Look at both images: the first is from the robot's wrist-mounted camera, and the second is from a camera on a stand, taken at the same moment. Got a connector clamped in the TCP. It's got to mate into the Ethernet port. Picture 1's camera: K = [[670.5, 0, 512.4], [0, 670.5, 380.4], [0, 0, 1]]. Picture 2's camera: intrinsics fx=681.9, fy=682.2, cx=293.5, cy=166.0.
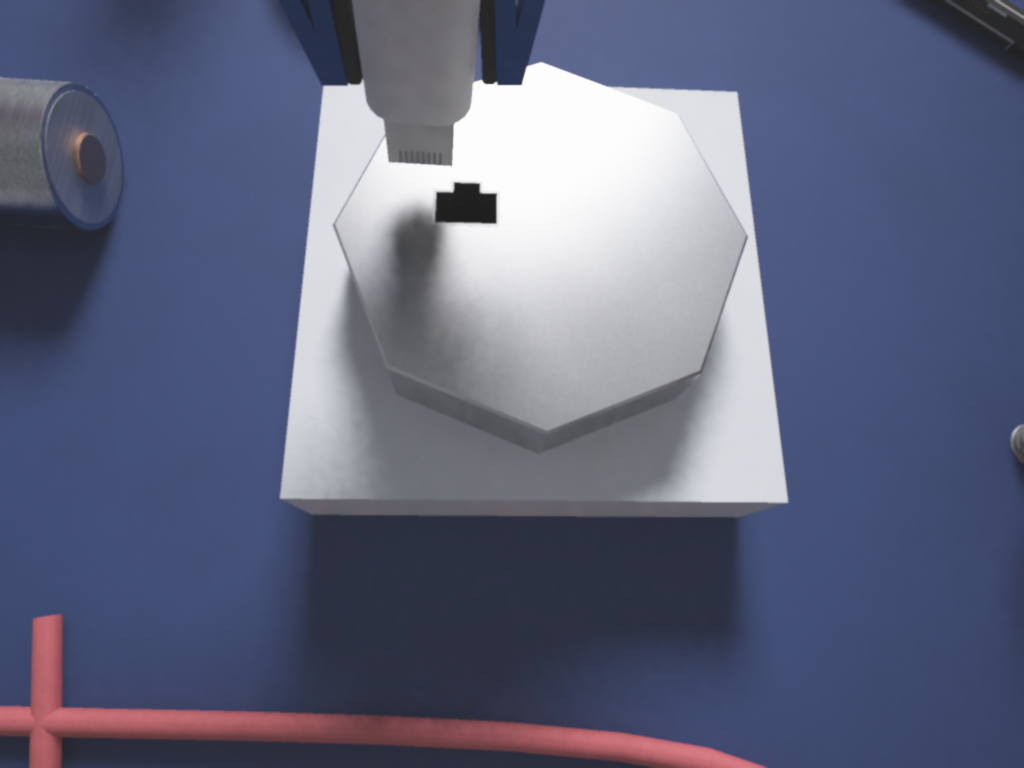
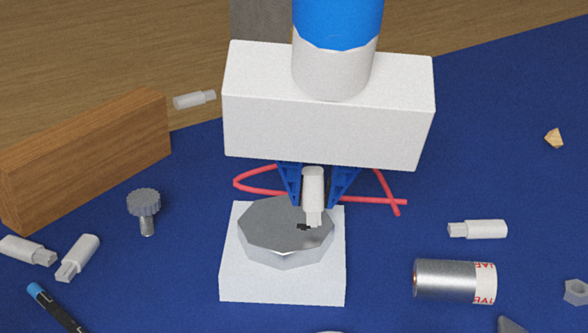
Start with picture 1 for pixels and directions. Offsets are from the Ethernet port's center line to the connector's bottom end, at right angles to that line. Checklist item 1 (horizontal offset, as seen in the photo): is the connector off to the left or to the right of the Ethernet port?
Left
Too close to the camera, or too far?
Too far.
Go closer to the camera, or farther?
Closer.
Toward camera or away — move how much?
7.0 mm toward the camera.
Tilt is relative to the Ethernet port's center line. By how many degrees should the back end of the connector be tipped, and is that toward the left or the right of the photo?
3°, toward the left.
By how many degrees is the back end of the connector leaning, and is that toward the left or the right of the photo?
3°, toward the right.
